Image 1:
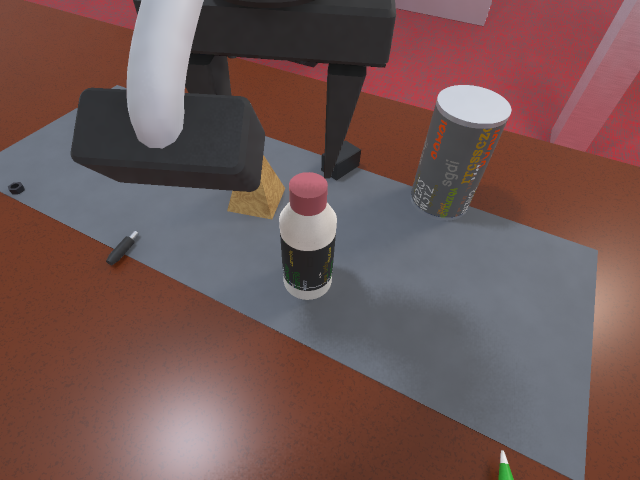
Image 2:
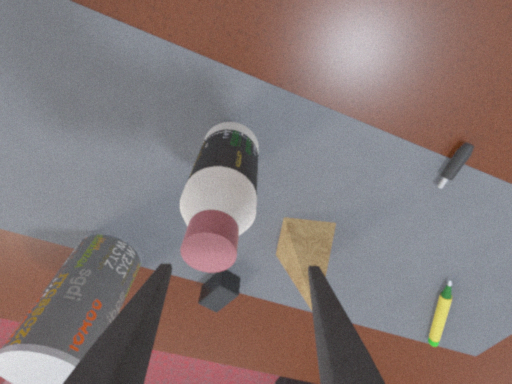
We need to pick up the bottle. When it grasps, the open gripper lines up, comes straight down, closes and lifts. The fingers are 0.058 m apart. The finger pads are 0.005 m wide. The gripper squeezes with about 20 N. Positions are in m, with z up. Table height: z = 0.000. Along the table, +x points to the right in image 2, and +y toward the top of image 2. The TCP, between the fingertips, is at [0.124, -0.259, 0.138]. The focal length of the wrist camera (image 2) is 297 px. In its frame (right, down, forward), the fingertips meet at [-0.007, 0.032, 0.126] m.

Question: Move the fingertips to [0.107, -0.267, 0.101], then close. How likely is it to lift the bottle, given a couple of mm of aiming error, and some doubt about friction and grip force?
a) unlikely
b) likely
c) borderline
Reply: b

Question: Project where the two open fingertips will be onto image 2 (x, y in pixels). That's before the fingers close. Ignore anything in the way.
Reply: [161, 222] and [267, 223]

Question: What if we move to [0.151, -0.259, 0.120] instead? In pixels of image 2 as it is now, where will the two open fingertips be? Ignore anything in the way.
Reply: [238, 237] and [361, 239]

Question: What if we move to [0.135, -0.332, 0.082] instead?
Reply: [223, 276] and [303, 277]
